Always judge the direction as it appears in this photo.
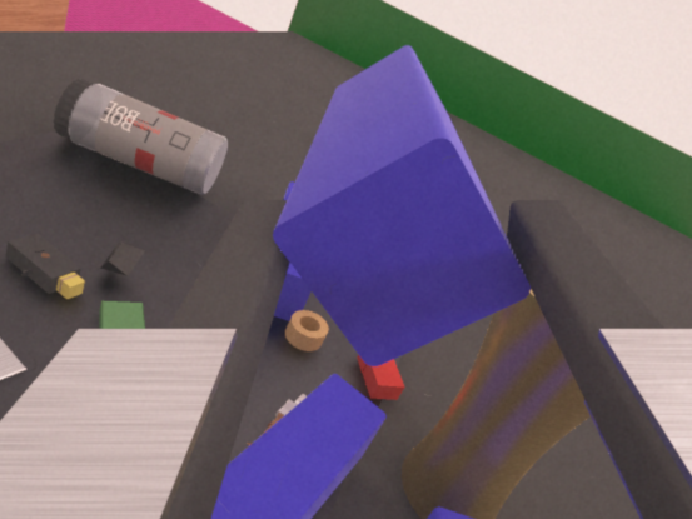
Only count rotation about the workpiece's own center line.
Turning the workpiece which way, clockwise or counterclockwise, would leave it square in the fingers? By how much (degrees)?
30 degrees clockwise

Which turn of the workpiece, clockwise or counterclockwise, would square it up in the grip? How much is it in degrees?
30 degrees clockwise
